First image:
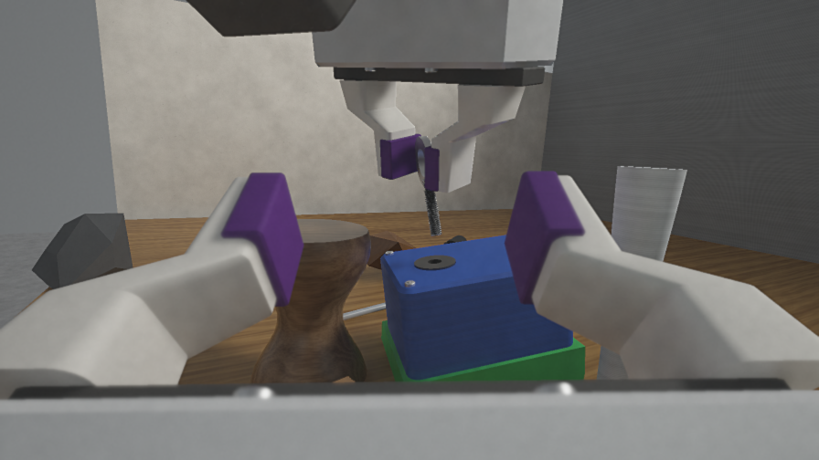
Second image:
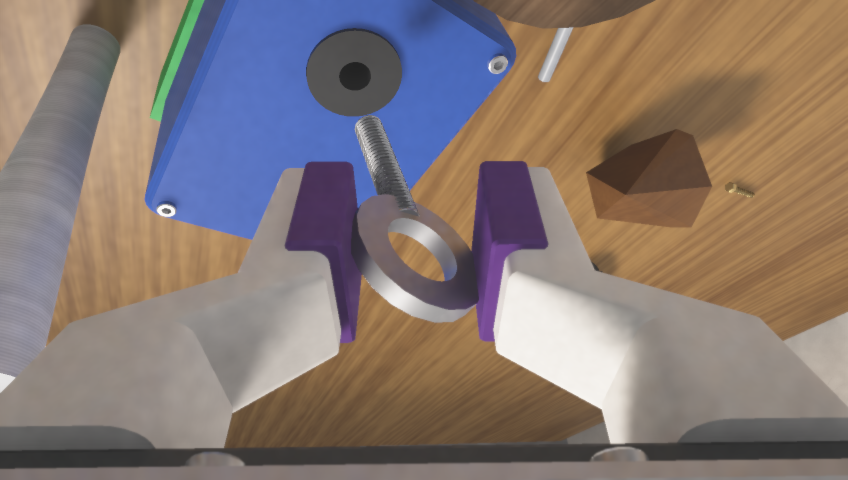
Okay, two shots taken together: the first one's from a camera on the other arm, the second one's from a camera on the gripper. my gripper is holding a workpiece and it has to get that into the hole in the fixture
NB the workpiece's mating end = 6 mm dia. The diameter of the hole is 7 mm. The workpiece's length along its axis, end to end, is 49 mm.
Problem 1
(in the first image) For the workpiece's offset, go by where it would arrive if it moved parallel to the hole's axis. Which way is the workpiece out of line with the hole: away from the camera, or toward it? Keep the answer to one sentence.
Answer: It is out of line away from the camera.
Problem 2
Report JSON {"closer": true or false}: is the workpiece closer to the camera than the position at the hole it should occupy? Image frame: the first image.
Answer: {"closer": false}
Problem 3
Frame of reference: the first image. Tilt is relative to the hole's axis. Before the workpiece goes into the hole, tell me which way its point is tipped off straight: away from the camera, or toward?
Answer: Toward
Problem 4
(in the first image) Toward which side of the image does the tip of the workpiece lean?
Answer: Right
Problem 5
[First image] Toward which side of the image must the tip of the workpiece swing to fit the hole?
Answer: Left
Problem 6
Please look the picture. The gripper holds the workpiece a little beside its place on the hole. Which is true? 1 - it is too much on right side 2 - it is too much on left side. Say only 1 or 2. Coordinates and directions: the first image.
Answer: 1
